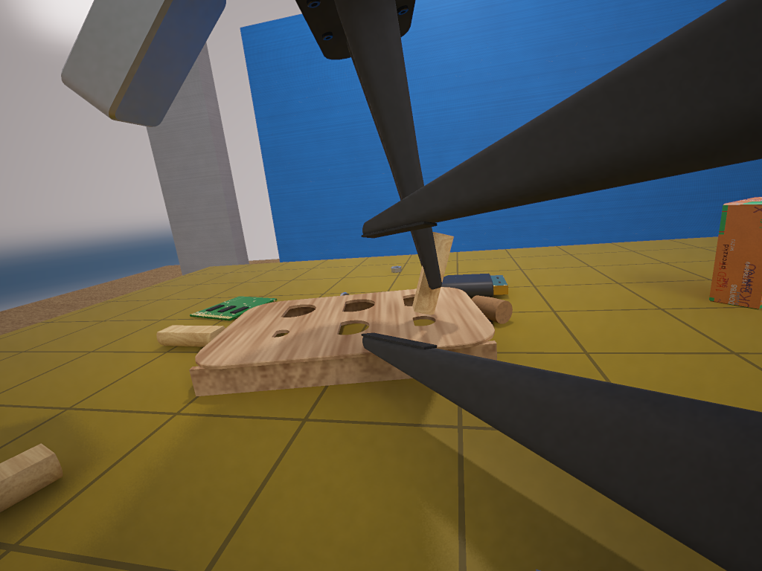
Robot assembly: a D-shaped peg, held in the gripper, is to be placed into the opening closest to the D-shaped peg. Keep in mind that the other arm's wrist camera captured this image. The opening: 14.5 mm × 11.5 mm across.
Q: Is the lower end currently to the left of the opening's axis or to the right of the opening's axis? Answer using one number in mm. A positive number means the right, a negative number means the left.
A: -0.1

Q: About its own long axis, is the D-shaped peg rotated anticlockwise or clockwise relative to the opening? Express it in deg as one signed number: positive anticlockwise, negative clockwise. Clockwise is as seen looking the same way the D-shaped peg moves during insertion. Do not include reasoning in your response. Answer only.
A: -1

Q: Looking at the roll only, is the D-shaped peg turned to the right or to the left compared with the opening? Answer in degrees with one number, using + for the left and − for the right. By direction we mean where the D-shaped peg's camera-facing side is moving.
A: 1

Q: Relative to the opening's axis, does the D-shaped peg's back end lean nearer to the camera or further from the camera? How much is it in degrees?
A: 7° further

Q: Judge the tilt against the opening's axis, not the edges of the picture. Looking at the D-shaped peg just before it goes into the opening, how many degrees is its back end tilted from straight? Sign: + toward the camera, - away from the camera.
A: -7°

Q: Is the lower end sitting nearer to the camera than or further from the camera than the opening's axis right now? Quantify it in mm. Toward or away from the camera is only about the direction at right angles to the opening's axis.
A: 0.2 mm further

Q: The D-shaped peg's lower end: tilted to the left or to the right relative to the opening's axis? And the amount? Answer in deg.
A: 17° left

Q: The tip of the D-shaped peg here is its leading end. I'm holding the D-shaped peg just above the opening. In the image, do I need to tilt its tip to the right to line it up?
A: Yes

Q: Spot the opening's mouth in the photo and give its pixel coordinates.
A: (421, 320)

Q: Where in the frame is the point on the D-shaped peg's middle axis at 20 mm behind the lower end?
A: (430, 272)

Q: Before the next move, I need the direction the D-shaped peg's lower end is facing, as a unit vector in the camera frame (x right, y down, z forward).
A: [-0.22, 0.96, 0.16]

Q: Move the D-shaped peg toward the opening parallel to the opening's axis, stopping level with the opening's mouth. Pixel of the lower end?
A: (421, 320)
